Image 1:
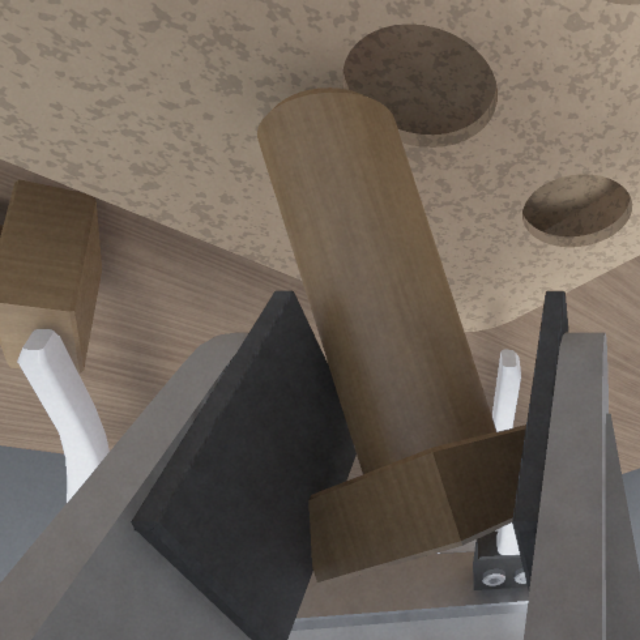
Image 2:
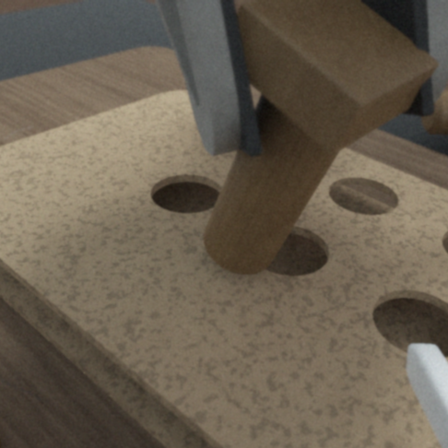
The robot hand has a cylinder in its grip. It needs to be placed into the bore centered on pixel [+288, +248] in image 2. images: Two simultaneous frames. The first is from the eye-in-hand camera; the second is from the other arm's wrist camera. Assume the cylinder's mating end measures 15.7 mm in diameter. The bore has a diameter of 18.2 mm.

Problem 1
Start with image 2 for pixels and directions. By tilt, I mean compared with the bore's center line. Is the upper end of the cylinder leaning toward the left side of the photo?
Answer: No

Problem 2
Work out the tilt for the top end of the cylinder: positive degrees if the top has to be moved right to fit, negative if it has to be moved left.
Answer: -16°

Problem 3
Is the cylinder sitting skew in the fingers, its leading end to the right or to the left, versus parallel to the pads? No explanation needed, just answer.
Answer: Left

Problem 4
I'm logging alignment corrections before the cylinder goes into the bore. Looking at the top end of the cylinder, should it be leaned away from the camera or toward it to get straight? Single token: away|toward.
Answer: away

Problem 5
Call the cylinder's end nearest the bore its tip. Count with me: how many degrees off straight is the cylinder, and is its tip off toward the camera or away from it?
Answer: 14 degrees, away from the camera.

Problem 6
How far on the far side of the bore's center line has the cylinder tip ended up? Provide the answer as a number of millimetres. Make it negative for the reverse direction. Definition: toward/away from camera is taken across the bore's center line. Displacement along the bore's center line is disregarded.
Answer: -4.4

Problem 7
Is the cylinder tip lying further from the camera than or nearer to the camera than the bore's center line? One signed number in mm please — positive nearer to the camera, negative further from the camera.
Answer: 4.4

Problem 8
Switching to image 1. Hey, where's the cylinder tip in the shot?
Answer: [325, 119]

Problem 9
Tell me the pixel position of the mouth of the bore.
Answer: [423, 92]

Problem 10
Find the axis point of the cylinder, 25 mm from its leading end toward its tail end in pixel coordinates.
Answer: [387, 312]

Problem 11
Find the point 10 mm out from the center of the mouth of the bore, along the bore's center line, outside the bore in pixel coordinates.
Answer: [426, 154]

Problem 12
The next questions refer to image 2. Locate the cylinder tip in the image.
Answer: [237, 248]

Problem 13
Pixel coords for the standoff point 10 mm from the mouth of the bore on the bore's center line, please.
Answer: [293, 211]

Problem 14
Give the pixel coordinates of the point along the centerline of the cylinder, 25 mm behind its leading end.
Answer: [278, 167]

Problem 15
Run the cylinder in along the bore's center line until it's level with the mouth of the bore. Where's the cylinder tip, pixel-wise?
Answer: [236, 256]

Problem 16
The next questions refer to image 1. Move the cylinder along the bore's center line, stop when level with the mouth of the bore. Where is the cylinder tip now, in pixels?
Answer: [325, 105]

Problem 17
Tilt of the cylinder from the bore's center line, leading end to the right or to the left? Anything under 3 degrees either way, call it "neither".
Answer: Left

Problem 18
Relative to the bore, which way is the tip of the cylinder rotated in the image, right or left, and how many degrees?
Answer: Left, 15 degrees
